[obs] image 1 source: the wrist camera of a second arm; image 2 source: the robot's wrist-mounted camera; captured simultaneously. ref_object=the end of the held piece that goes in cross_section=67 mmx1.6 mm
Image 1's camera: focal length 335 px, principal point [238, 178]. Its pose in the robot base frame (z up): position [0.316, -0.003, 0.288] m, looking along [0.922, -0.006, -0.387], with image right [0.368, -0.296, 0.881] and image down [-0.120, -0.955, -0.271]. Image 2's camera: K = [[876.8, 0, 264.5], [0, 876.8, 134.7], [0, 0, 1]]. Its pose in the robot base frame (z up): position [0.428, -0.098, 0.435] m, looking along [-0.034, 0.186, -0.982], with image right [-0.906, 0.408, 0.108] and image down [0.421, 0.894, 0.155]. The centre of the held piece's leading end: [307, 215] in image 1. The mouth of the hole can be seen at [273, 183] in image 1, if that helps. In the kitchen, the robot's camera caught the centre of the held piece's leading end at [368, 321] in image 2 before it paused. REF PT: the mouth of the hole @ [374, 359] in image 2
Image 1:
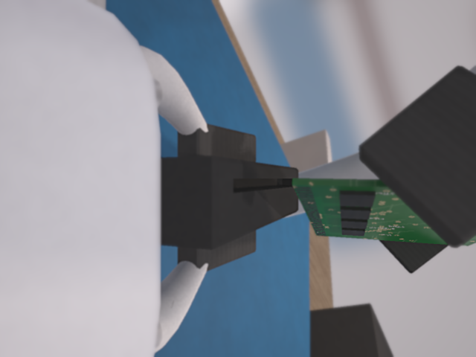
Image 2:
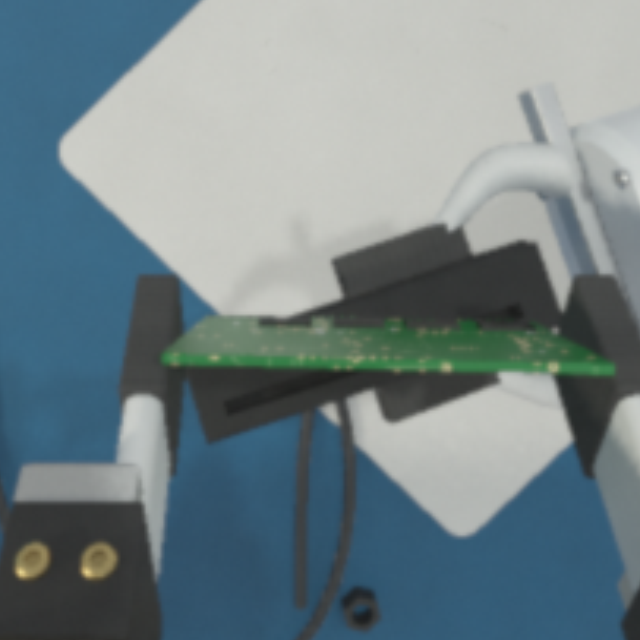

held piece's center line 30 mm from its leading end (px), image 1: [415, 220]
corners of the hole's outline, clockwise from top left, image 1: [233, 178], [296, 178], [296, 186], [233, 193]
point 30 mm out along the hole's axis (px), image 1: [373, 184]
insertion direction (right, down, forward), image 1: [-0.93, 0.00, 0.37]
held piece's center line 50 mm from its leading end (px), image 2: [383, 361]
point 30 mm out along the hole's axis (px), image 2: [393, 385]
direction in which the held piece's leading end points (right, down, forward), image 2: [0.07, 0.09, 0.99]
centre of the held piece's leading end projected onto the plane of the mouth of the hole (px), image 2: [362, 315]
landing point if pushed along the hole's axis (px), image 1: [273, 213]

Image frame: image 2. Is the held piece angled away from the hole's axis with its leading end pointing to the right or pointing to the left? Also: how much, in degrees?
right, 4°

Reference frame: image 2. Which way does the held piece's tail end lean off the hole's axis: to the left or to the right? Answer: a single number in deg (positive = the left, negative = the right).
4

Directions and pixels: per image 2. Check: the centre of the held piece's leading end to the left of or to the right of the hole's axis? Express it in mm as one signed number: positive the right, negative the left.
-2.5

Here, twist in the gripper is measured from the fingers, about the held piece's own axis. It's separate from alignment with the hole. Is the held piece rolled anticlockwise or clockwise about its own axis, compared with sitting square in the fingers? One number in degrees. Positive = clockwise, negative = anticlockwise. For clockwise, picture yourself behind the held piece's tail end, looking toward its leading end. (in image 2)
1

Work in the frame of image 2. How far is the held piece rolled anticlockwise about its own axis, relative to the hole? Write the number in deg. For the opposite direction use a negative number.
-19

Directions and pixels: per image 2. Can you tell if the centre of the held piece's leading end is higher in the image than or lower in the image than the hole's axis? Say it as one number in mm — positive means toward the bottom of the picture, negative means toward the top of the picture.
-9.4

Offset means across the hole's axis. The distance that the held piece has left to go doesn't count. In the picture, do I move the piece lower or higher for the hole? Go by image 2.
Move it lower in the picture.

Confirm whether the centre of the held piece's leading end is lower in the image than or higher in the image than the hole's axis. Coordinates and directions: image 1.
lower

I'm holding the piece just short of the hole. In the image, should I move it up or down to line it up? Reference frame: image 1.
up
